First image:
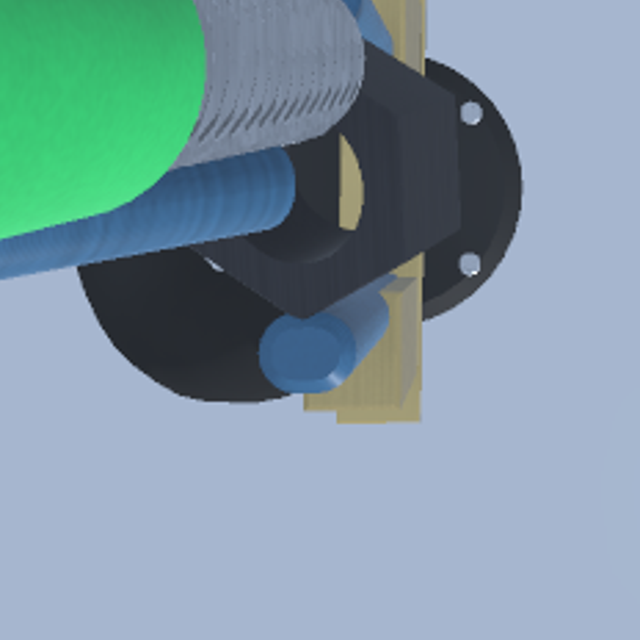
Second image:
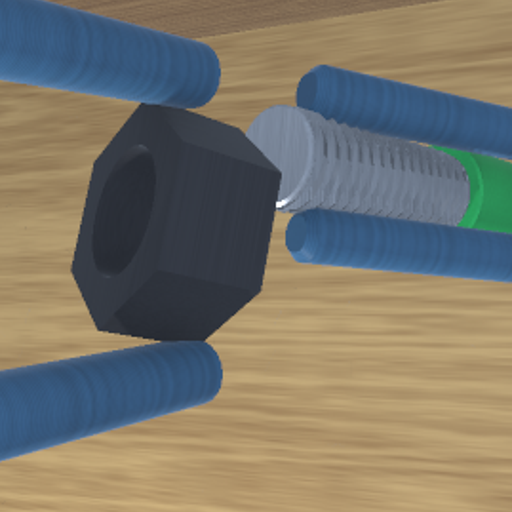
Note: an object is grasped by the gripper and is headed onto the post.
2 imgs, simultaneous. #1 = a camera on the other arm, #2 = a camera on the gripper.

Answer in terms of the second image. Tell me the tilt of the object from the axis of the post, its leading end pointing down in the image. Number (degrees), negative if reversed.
5
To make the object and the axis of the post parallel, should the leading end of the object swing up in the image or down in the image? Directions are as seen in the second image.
up
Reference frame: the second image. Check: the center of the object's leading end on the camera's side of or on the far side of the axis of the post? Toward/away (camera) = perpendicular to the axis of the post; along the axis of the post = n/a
camera's side
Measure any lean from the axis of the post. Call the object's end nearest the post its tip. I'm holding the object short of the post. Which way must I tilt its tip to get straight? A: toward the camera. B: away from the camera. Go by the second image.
B
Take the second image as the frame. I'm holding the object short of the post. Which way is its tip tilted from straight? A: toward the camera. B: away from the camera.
A
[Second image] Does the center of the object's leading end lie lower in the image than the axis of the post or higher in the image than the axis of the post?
lower
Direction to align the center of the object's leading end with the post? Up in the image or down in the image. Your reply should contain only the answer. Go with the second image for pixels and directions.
up
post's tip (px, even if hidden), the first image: [286, 58]
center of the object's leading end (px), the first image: [290, 184]
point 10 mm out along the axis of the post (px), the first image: [314, 57]
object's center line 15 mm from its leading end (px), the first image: [346, 161]
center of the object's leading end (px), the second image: [220, 235]
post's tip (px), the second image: [272, 155]
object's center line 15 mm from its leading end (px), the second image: [134, 213]
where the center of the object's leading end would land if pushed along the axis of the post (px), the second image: [285, 244]
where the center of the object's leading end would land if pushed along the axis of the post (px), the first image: [246, 197]
